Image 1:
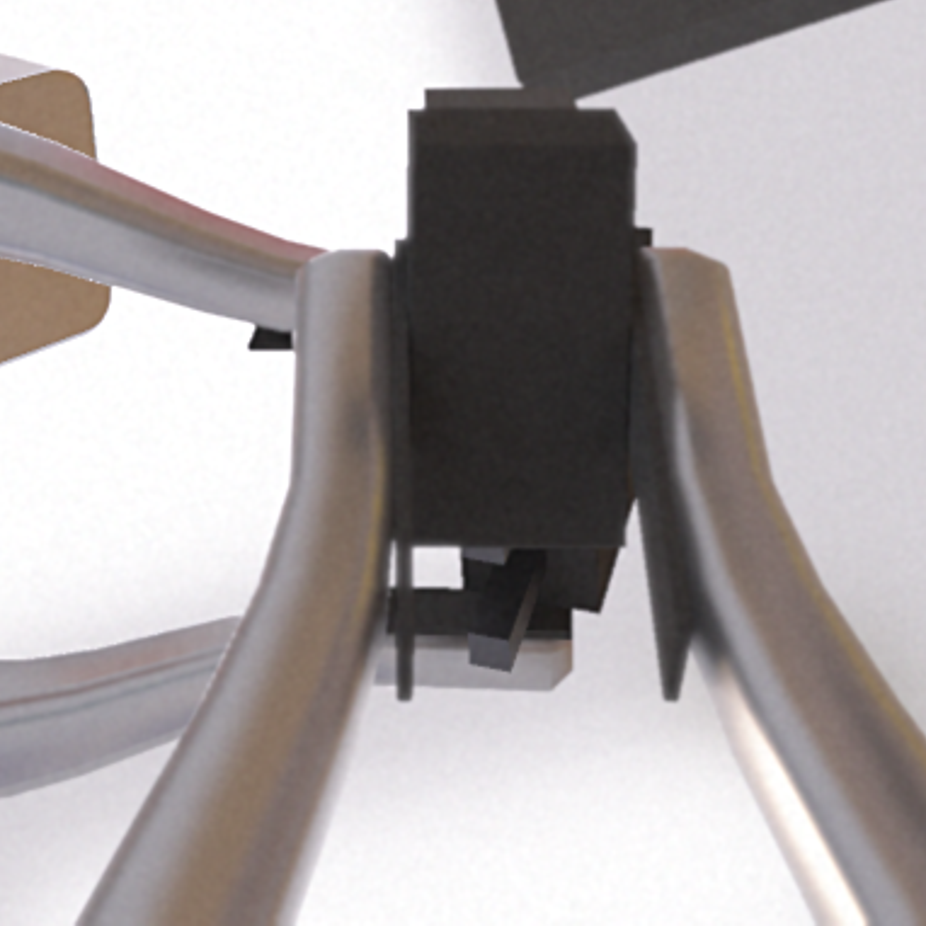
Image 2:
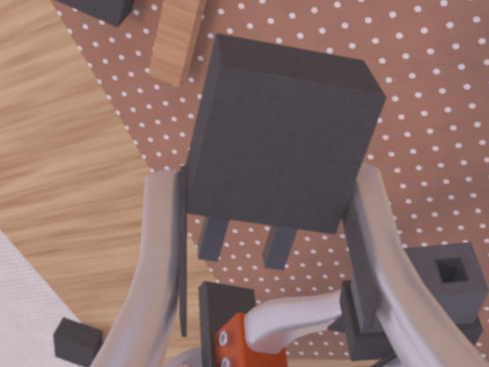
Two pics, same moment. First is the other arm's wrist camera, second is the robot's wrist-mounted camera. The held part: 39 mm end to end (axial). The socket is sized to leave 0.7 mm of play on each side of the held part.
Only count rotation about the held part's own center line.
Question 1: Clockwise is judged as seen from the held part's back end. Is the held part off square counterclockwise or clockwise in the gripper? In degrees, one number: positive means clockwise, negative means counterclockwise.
-1.6
